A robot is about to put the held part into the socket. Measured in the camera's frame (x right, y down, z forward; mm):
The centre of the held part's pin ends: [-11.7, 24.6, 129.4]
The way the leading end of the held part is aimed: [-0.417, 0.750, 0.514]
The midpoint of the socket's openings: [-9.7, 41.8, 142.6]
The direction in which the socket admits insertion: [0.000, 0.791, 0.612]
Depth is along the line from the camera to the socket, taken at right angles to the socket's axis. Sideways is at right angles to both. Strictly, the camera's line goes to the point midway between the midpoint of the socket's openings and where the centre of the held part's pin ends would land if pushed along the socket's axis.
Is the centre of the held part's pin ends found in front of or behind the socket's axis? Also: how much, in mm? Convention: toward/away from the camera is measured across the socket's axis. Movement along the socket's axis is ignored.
0.3 mm behind
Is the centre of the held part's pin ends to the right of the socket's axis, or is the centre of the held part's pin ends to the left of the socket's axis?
Left
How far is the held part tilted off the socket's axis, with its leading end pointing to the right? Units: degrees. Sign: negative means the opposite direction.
-24.8
